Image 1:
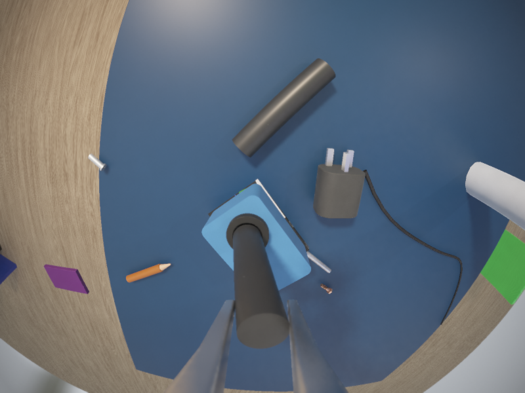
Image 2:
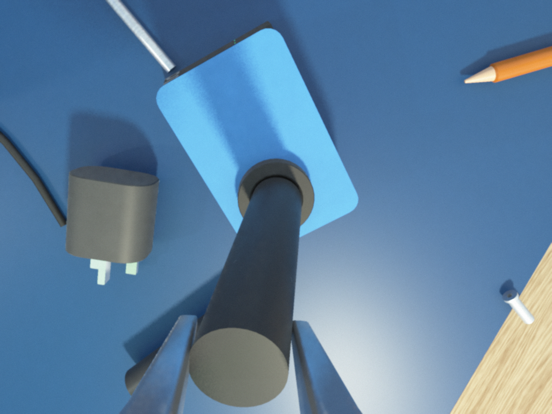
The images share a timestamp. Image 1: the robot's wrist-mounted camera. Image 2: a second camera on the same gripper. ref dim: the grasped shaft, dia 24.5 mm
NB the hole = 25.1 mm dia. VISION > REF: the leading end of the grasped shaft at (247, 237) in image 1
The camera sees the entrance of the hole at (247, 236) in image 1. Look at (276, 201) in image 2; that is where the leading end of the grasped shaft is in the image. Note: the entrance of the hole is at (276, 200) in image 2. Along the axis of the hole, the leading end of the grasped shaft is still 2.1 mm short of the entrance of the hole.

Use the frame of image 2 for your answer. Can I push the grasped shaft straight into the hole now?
No. Swing the grasped shaft's rear end 9 degrees right, pivoting on its tip. Then slide it straight in.
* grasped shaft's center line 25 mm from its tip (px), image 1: (249, 250)
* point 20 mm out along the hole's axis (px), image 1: (245, 247)
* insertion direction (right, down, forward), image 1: [0.01, -0.30, 0.95]
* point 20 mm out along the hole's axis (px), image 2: (279, 215)
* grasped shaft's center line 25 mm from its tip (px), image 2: (271, 222)
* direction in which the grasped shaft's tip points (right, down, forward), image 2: [0.09, -0.38, 0.92]
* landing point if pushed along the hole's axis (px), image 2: (276, 200)
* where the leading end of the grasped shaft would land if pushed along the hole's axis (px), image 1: (247, 236)
